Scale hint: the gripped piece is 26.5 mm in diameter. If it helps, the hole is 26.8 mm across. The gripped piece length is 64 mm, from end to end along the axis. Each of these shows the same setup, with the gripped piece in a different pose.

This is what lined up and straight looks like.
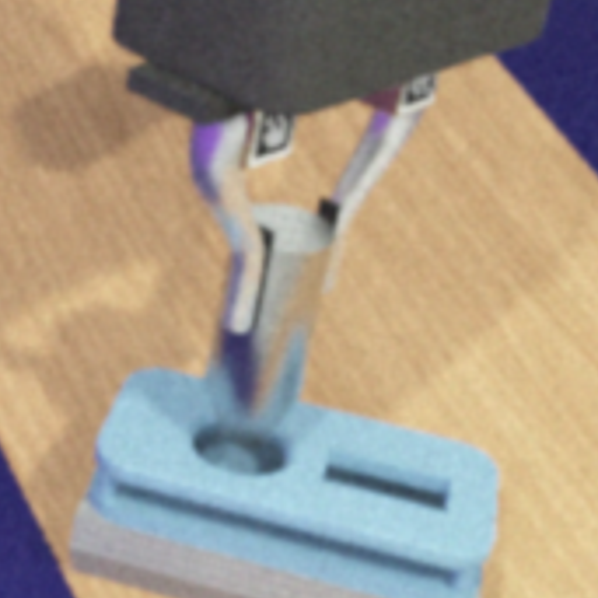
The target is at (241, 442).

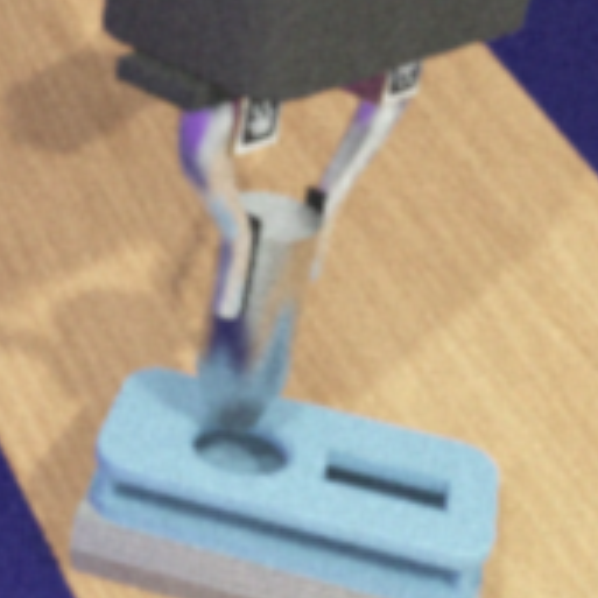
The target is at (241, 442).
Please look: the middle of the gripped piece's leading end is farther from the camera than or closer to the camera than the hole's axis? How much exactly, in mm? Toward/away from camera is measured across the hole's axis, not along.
farther, 8 mm
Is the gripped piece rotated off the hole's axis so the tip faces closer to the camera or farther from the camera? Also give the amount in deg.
0°
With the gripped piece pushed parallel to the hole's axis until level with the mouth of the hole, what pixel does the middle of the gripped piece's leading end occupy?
(231, 423)

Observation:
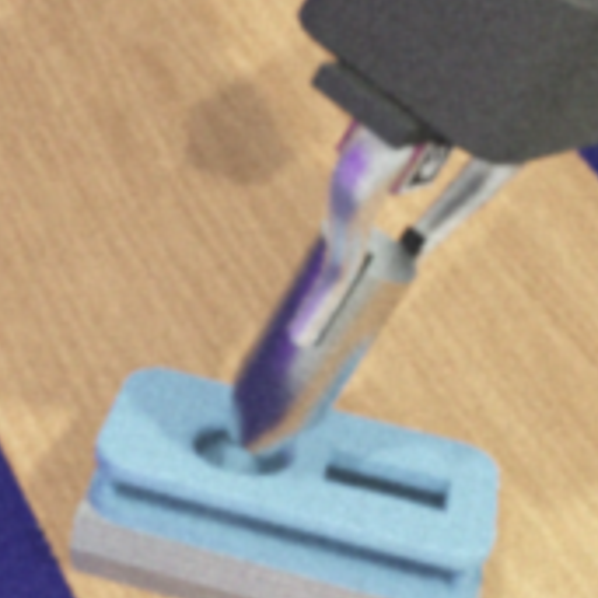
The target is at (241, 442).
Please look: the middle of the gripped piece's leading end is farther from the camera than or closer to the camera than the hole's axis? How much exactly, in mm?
closer, 15 mm
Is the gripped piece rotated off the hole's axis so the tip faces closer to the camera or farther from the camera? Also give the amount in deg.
0°
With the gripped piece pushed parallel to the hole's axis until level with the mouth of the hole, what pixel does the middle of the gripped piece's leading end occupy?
(243, 475)

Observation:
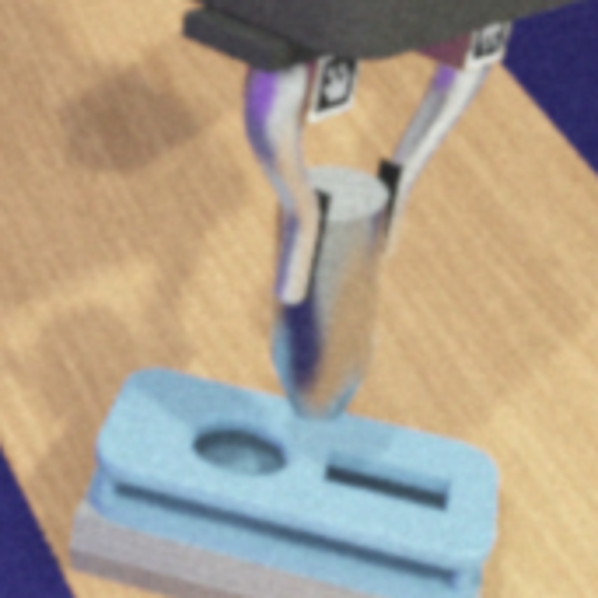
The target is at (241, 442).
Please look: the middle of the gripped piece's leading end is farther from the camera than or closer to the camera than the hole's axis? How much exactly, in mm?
closer, 10 mm
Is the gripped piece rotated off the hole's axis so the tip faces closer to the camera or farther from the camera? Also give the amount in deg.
farther, 5°
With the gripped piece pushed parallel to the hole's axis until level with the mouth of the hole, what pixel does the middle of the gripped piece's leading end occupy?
(301, 478)

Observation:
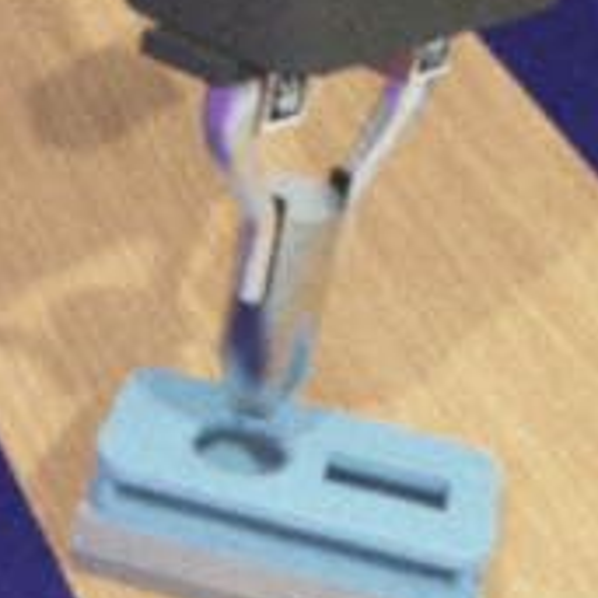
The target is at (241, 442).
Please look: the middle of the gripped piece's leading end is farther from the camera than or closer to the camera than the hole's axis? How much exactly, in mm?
farther, 2 mm
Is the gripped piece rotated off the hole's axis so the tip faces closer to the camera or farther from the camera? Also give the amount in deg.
0°
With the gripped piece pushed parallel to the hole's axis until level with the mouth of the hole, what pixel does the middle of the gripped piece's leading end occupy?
(247, 439)

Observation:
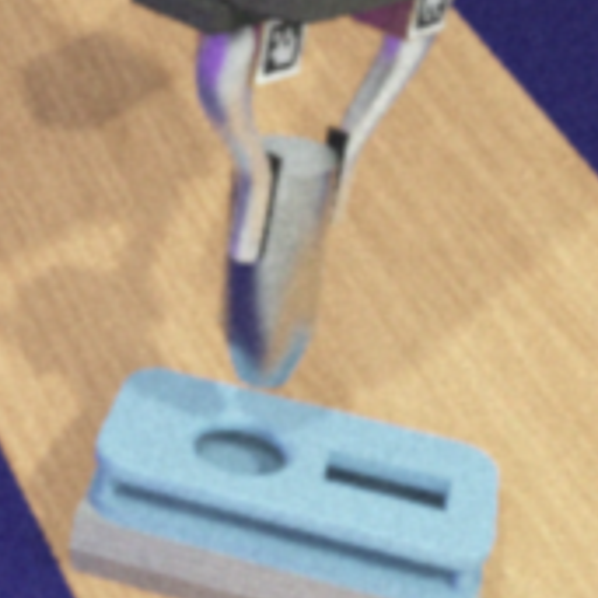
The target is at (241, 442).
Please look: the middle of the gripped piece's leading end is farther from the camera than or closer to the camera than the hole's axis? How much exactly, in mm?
closer, 1 mm
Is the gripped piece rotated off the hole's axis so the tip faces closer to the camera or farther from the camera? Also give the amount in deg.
closer, 2°
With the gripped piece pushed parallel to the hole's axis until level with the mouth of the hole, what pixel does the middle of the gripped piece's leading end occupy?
(247, 446)

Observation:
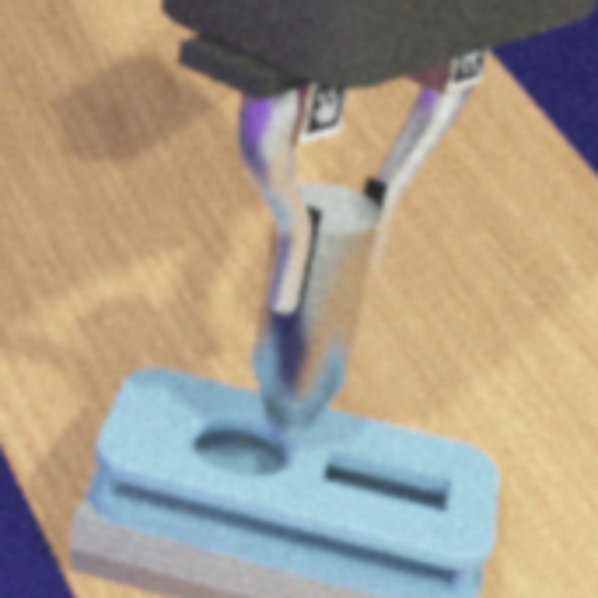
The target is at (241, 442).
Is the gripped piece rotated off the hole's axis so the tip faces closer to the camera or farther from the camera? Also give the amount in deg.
farther, 2°
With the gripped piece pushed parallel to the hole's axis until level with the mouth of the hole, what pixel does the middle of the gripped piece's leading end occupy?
(283, 448)

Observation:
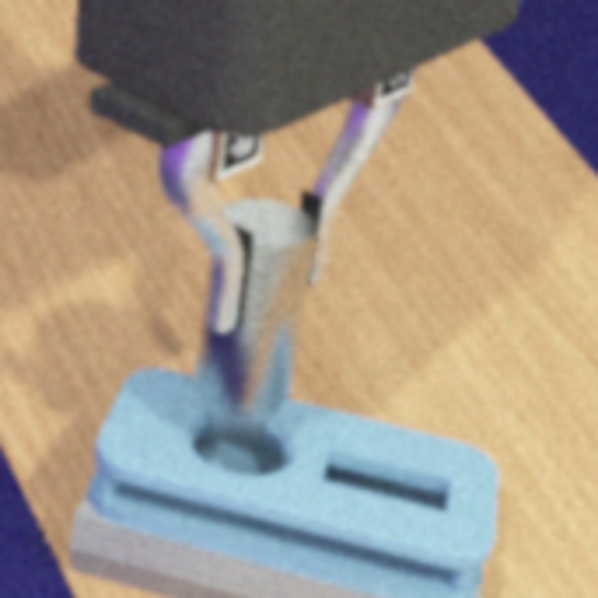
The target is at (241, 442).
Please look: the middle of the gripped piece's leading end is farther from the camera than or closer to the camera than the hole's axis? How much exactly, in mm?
farther, 1 mm
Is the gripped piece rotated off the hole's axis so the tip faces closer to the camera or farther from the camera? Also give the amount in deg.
0°
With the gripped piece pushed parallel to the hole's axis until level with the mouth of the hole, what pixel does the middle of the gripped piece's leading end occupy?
(234, 440)
